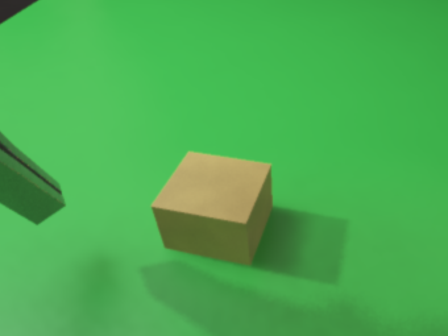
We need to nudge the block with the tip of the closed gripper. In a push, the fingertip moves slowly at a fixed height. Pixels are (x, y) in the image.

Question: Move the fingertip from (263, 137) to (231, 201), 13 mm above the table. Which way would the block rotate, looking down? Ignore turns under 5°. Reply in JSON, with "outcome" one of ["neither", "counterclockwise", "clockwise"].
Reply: {"outcome": "clockwise"}
